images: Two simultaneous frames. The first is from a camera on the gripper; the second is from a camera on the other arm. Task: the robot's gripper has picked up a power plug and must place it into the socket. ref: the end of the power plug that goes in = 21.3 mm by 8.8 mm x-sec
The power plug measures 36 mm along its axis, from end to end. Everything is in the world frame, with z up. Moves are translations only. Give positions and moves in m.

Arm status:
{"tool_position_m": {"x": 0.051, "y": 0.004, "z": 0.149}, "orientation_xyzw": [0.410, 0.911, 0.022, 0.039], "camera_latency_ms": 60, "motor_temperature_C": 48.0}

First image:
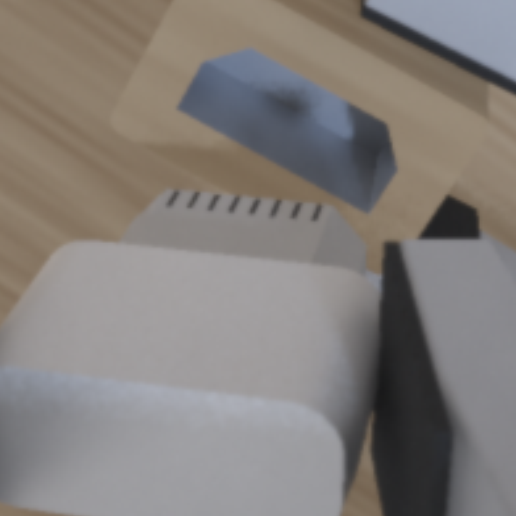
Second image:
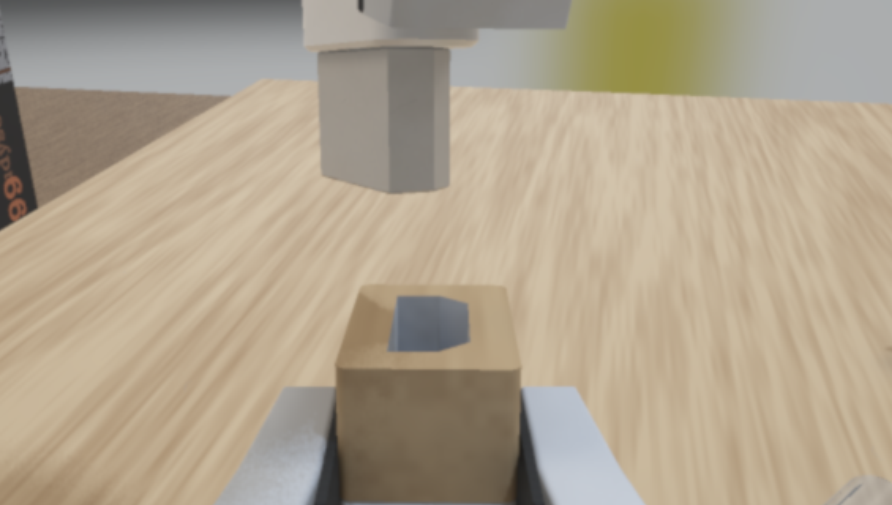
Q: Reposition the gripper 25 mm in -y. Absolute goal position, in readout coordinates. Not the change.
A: {"x": 0.051, "y": -0.021, "z": 0.149}
